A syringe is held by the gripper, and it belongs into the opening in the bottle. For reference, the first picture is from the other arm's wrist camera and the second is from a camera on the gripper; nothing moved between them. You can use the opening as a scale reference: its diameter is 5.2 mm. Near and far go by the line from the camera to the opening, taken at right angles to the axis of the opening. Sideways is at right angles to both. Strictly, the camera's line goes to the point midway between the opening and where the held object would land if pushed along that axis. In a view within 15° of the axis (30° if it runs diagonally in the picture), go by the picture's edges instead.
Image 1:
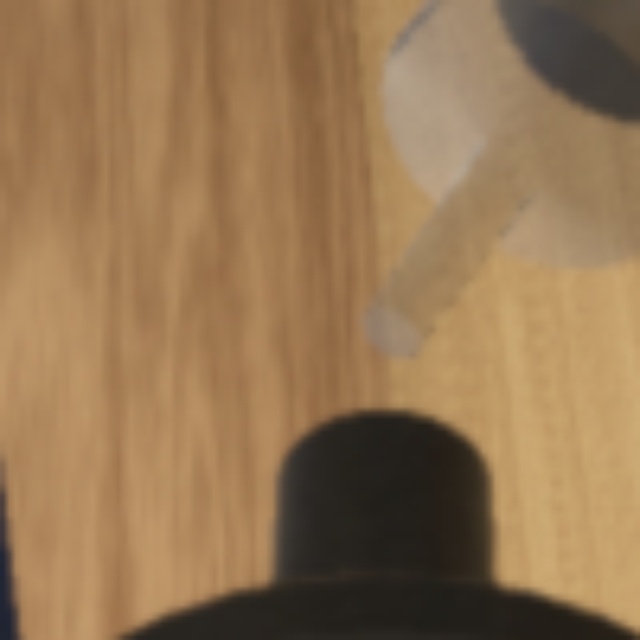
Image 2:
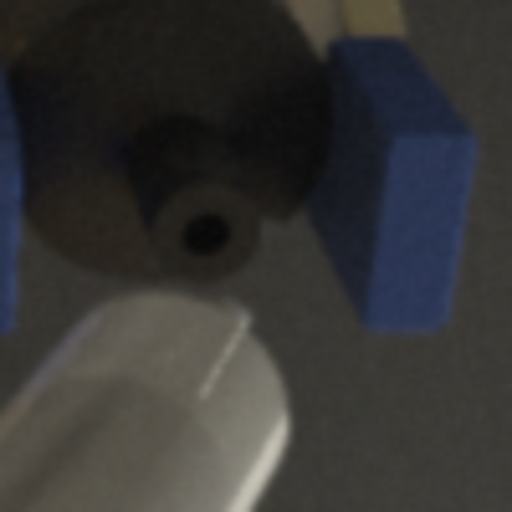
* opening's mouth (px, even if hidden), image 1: [384, 490]
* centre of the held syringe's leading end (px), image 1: [390, 333]
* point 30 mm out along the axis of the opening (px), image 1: [384, 163]
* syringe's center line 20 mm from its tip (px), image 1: [526, 142]
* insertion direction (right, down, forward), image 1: [0.00, 0.53, -0.85]
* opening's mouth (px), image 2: [206, 234]
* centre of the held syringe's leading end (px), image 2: [228, 315]
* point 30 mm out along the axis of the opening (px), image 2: [265, 379]
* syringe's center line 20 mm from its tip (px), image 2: [170, 400]
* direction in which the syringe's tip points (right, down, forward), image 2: [0.44, -0.38, 0.81]
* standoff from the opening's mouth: 15.0 mm
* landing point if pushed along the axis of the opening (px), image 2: [201, 247]
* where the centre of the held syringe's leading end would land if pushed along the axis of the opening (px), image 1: [391, 511]

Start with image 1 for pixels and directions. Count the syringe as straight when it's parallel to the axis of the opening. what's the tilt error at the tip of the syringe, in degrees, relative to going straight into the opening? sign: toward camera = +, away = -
-4°

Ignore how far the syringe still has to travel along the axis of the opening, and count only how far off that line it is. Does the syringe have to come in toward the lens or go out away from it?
in

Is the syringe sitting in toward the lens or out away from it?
out

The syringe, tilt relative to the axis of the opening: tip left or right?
left

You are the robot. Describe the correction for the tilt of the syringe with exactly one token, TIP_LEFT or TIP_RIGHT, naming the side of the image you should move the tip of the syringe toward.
TIP_RIGHT
